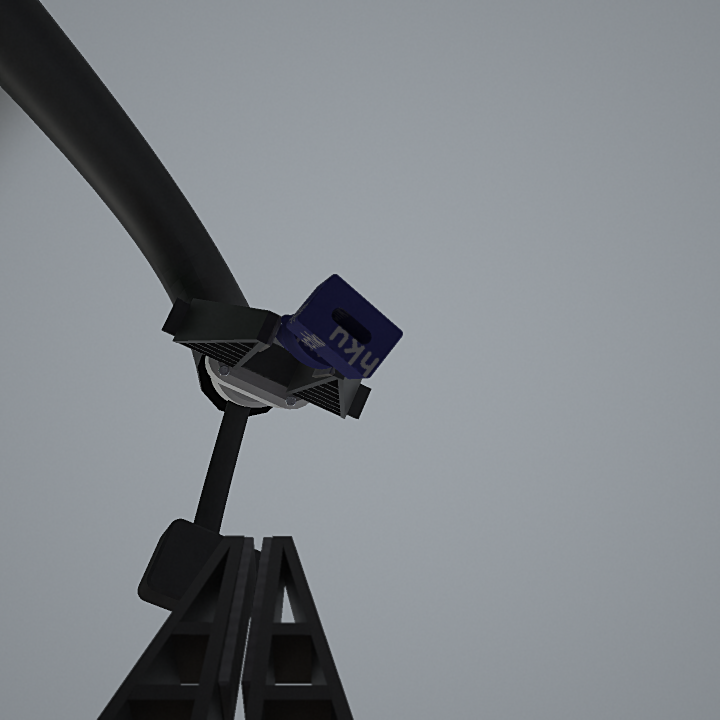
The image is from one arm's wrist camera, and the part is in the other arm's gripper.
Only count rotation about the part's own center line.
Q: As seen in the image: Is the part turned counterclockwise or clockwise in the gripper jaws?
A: Clockwise
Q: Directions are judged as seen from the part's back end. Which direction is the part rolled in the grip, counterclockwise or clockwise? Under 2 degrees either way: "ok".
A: Counterclockwise
